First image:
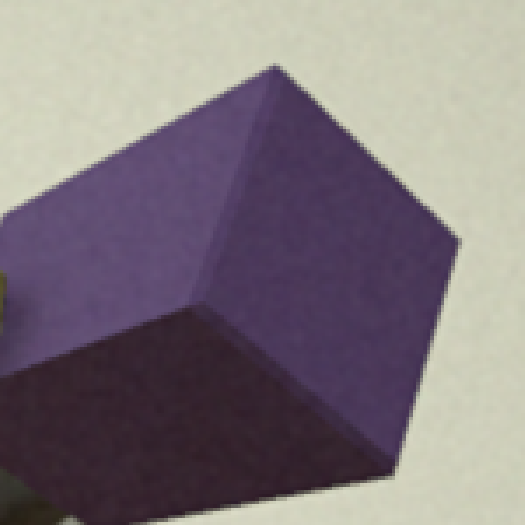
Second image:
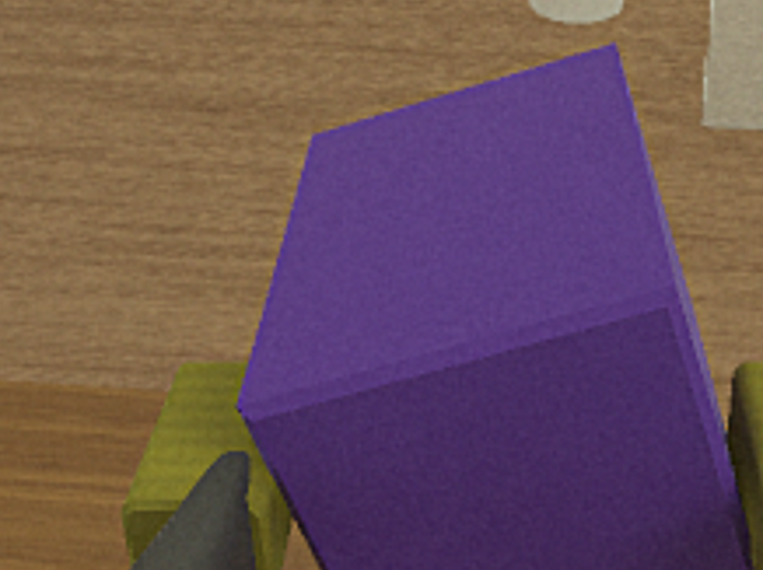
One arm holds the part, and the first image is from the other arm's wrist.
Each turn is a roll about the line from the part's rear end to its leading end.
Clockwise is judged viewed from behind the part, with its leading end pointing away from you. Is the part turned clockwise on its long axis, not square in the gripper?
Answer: no
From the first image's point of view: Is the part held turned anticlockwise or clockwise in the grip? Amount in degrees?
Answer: clockwise, 17°
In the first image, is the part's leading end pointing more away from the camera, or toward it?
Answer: toward
